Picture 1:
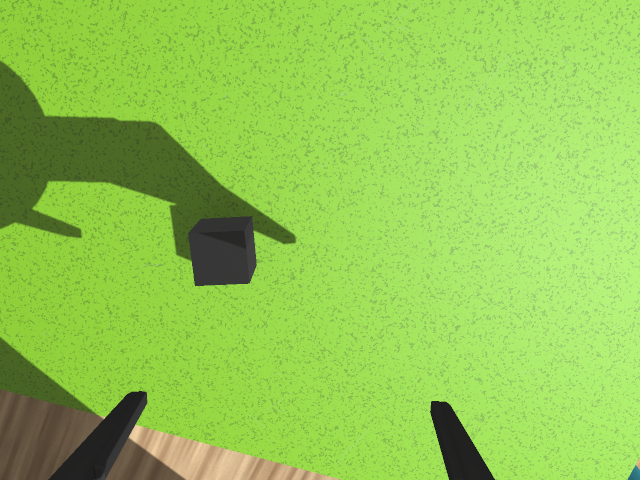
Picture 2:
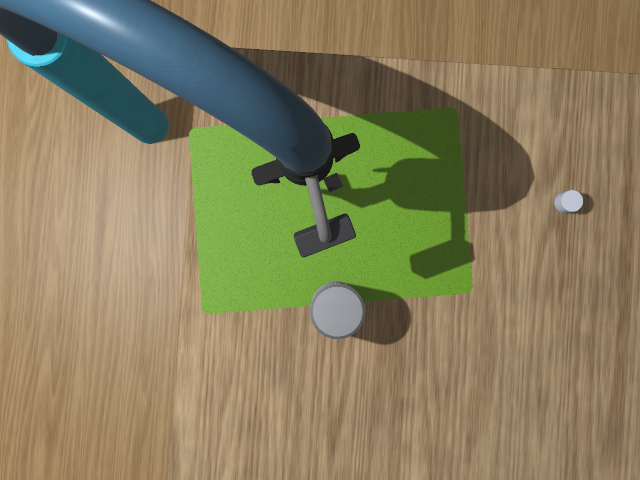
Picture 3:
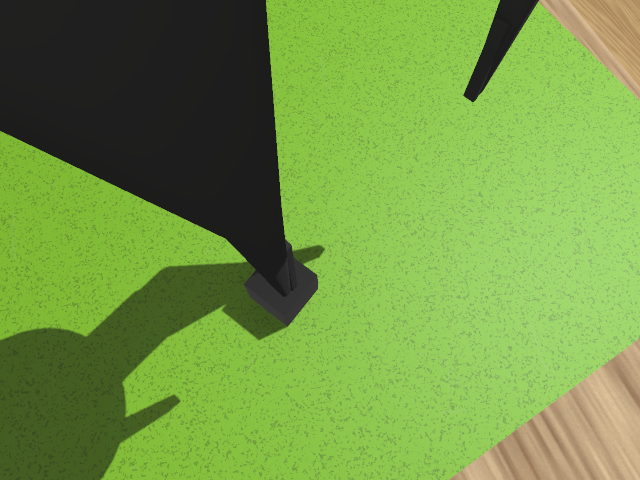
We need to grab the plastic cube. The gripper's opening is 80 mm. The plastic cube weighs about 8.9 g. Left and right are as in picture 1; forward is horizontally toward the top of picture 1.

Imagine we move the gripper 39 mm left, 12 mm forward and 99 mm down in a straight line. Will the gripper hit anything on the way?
Yes
